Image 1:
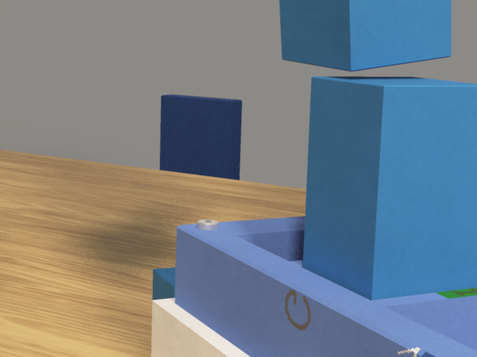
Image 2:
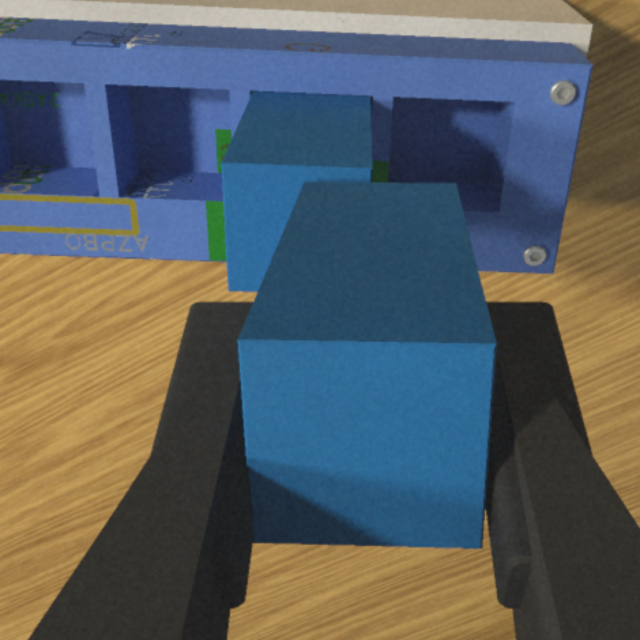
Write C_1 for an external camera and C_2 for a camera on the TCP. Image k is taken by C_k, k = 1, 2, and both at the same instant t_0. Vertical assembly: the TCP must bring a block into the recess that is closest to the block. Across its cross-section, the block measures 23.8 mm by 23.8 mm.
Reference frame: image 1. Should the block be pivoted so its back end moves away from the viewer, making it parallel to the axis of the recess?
Yes
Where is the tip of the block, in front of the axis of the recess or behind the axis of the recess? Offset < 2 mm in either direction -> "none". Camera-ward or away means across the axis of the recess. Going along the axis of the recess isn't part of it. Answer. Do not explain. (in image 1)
In front
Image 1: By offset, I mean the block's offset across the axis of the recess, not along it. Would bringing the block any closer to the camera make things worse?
Yes
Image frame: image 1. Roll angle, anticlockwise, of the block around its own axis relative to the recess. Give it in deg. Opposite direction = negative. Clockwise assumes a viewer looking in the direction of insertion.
3
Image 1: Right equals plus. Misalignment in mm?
9 mm
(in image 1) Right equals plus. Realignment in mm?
-9 mm
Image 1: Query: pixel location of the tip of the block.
[364, 58]
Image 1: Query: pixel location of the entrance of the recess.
[310, 243]
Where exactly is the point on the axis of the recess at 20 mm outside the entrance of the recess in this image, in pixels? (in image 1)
[314, 153]
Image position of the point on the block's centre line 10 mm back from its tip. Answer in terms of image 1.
[363, 7]
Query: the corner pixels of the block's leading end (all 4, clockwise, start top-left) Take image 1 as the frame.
[282, 60], [375, 47], [451, 57], [351, 72]
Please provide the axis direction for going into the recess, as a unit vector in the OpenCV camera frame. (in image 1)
[-0.03, 0.99, 0.17]
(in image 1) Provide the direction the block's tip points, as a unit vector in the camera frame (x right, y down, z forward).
[0.06, 0.96, 0.26]
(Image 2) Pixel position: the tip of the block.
[379, 252]
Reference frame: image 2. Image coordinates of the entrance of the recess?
[448, 156]
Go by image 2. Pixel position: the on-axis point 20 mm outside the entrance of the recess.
[458, 196]
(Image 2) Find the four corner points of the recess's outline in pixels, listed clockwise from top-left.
[393, 96], [514, 101], [499, 212], [386, 207]
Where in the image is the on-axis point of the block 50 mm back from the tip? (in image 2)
[367, 432]
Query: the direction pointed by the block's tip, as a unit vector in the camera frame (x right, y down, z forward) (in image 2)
[0.03, -0.37, 0.93]
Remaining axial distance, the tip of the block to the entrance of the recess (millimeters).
41 mm
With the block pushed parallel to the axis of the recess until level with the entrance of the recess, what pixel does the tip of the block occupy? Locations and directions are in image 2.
[376, 159]
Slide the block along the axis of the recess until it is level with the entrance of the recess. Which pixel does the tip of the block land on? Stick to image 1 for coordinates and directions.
[353, 259]
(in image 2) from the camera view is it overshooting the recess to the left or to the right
to the left
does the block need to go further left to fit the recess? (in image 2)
no
